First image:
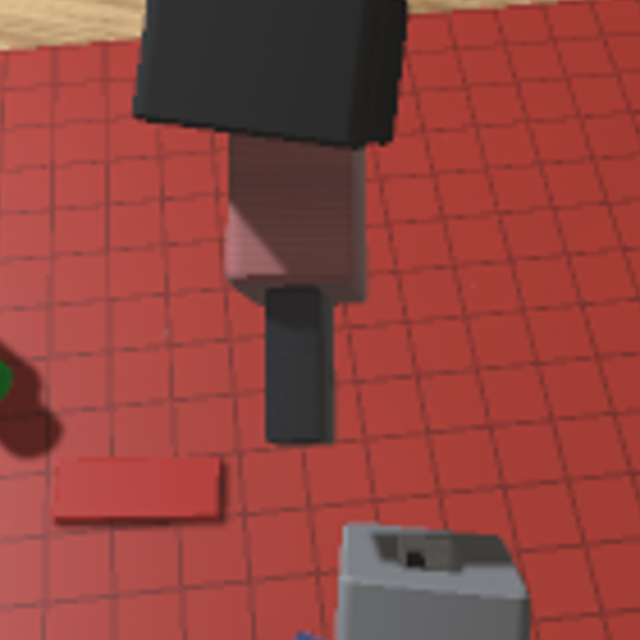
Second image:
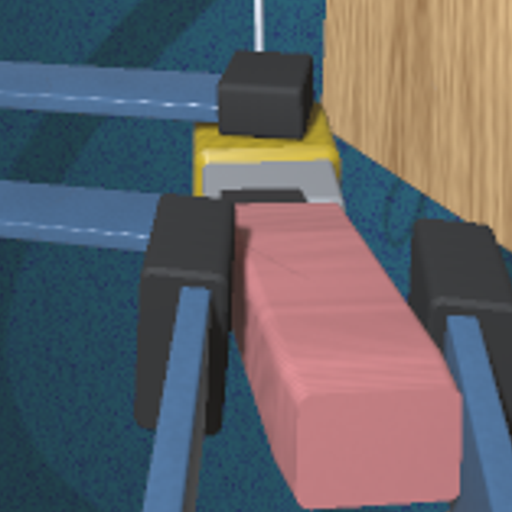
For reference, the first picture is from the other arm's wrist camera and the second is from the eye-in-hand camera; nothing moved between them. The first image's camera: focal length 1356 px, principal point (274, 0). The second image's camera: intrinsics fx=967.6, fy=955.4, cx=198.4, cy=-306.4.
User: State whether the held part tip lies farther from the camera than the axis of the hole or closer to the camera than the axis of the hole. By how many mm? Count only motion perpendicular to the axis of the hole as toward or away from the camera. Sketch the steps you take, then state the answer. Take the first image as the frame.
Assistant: The first image: tip at (302, 444), hole at (428, 553)
The second image: tip at (259, 204), hole at (275, 247)
Let g be the gap along the axis, d the offset away from the first image's camera, and s the offset to the right in the first image
s ≈ -10.8 mm
In the first image it looks 7.2 mm out along the axis: 0.98 g + 0.19 d + 0.01 s = 7.2
In the second image it looks -1.3 mm across the axis (right is positive): 0.99 d - 0.13 s = -1.3
Solving: g = 8.0 mm, d = -2.7 mm
So: 2.7 mm closer

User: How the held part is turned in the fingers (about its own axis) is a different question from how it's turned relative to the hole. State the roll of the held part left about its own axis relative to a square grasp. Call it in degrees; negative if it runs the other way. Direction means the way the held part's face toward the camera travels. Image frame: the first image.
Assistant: -1

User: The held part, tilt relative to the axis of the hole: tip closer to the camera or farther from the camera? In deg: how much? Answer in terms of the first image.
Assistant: 8° closer

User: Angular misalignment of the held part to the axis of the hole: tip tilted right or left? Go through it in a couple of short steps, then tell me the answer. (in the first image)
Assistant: Tip at (302, 444)
20 mm back along its center line: (300, 201)
If it were straight, that would be at (319, 197)
The difference has a component of 20.2 px left
At about 11.7 px/mm, that's 20.2 / 11.7 = 1.7 mm
Its back end leans asin(1.7 / 20) = 5° that way, so its tip points right
So: right

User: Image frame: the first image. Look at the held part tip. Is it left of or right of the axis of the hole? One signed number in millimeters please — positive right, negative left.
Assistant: -10.8

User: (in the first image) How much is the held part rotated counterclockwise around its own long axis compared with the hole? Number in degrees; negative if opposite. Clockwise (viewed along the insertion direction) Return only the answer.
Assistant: -4

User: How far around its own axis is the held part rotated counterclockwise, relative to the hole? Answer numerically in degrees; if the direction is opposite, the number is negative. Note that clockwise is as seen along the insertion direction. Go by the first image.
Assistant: -4

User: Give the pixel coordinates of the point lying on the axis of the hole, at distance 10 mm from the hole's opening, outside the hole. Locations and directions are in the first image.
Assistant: (435, 427)

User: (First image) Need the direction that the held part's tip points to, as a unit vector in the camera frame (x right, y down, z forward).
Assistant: [0.00, 0.95, -0.33]

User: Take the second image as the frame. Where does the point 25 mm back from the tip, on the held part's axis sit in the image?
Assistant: (302, 291)

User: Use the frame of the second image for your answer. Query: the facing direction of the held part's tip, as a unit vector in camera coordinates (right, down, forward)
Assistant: [-0.14, 0.11, 0.98]

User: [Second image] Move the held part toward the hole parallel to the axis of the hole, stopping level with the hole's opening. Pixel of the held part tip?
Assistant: (256, 177)

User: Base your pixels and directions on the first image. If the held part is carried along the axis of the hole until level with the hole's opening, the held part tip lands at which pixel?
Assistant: (295, 548)
